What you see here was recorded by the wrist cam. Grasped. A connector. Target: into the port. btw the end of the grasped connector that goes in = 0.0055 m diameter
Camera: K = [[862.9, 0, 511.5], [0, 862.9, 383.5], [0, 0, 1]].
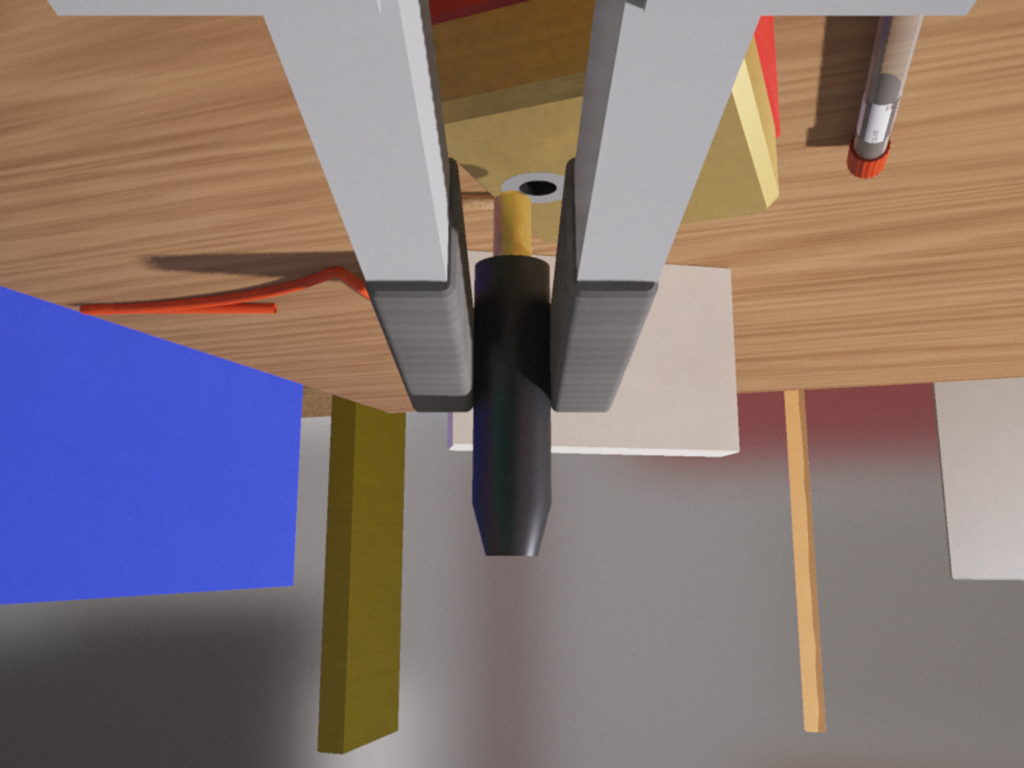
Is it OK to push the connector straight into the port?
Not yet. Shift the connector 3.8 mm to the right and 5.0 mm further from the camera. Then guide it straight in.
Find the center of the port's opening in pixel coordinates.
[537, 188]
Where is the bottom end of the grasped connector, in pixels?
[512, 195]
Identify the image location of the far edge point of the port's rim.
[537, 195]
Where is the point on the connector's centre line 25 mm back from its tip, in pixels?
[512, 362]
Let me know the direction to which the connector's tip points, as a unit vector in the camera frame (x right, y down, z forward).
[0.00, -0.98, 0.19]
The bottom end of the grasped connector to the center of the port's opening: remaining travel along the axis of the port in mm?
3.4 mm
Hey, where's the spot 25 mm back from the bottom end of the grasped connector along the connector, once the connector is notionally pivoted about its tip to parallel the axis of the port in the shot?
[512, 362]
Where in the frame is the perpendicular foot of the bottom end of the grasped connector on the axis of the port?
[538, 208]
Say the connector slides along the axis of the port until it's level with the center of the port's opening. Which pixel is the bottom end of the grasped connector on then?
[512, 174]
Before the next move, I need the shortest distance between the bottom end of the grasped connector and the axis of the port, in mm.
6.3
